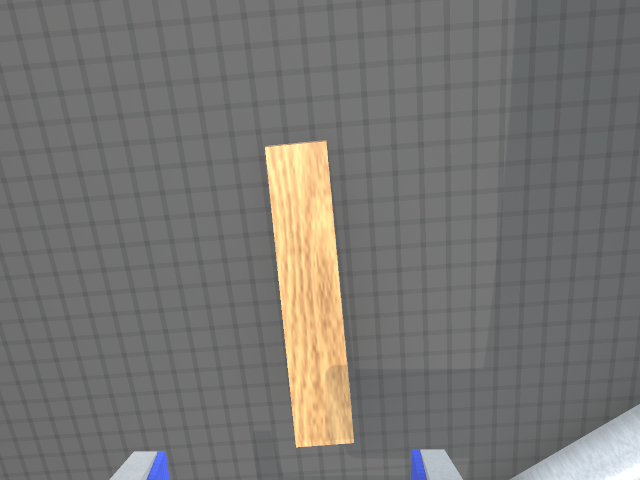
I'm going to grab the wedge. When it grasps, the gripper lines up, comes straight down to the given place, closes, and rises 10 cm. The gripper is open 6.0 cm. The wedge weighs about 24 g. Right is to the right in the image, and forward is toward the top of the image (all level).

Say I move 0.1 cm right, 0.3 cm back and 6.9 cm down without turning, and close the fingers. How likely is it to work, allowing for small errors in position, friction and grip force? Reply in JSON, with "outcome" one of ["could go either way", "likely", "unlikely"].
{"outcome": "could go either way"}

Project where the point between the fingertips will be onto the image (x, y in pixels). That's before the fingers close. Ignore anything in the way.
(303, 339)

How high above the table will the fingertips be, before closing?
2.1 cm

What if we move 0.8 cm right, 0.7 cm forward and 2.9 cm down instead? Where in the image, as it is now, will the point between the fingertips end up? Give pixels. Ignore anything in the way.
(322, 378)

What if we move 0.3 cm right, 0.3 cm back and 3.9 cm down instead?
(306, 387)

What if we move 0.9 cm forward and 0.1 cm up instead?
(288, 443)

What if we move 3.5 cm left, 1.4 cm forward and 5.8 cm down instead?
(197, 311)

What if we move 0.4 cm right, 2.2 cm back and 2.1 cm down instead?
(307, 475)

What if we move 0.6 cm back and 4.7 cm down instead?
(298, 379)
